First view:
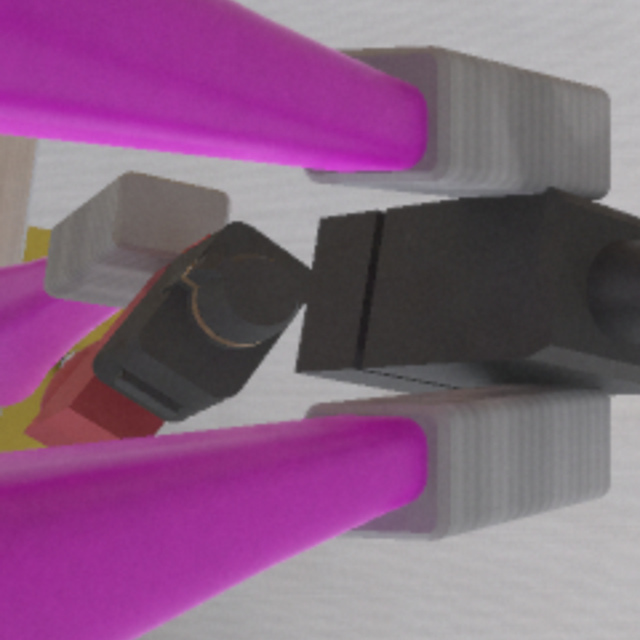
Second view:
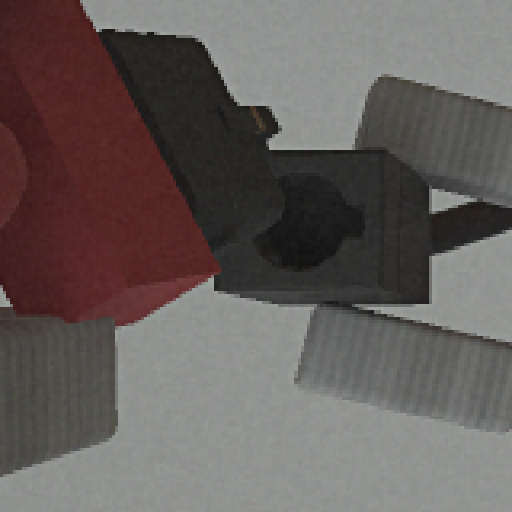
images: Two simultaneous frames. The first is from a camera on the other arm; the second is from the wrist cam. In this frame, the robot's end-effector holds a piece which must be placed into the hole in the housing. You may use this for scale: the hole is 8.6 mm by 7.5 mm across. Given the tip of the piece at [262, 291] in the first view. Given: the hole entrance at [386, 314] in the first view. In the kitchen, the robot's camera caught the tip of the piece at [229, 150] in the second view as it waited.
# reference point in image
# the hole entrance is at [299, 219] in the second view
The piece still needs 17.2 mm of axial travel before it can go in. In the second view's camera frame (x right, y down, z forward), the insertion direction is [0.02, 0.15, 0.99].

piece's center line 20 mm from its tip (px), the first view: [161, 347]
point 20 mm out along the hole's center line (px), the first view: [222, 328]
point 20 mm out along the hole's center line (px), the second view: [231, 190]
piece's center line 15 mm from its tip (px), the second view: [117, 154]
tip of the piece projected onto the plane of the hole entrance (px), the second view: [288, 180]
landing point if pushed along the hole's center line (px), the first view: [404, 276]
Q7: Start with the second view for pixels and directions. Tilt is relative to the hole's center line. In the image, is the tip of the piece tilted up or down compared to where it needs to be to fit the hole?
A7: up
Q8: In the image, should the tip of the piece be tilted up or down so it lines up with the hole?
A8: down
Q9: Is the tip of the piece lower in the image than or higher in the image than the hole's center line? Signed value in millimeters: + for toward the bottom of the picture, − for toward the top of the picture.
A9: -3.0
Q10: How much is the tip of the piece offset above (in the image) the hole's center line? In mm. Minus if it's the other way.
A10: 3.0
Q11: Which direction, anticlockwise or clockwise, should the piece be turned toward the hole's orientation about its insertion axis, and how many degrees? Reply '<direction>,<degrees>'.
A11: clockwise,28.2
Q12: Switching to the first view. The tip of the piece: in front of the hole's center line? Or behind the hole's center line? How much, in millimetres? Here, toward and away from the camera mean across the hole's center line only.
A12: 1.8 mm behind
